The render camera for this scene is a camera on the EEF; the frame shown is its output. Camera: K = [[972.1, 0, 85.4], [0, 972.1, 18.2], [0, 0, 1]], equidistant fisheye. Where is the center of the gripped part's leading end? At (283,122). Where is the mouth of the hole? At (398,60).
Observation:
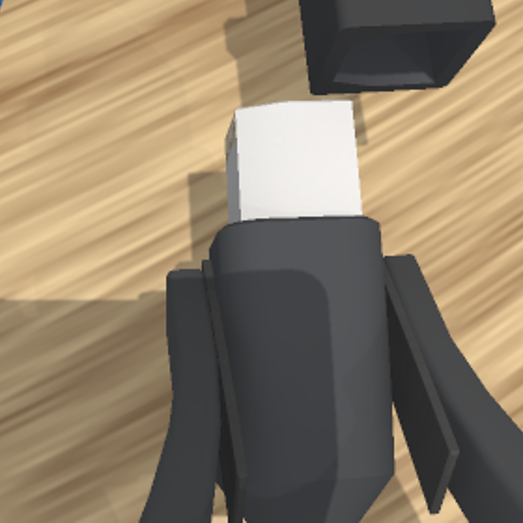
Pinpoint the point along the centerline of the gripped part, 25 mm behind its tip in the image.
(295,306)
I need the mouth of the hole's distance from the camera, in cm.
12.8 cm
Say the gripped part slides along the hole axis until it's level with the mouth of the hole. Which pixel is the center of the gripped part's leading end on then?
(280,93)
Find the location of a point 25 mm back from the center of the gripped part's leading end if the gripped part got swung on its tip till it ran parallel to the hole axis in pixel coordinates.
(300,306)
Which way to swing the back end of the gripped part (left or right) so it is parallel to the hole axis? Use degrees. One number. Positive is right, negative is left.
1
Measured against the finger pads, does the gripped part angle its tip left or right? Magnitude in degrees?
2° right
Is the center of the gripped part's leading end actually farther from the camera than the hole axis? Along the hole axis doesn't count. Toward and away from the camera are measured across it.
Yes
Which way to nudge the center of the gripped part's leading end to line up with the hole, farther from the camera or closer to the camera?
Closer
